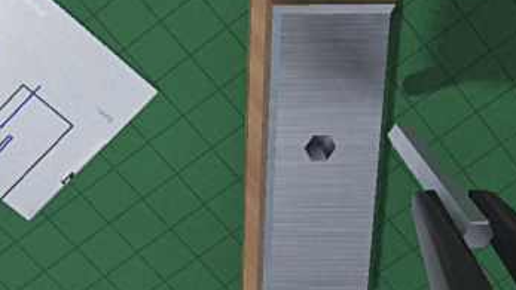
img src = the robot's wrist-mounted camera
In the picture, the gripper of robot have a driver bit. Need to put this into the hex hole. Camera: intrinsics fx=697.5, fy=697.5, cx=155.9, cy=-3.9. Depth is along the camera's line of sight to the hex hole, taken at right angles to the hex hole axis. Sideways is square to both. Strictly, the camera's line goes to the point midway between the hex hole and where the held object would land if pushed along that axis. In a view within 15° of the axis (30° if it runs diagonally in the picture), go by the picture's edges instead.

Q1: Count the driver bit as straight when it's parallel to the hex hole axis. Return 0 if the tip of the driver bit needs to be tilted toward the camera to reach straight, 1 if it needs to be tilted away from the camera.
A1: 1
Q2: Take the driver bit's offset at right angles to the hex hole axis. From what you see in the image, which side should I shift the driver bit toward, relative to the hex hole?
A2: The left
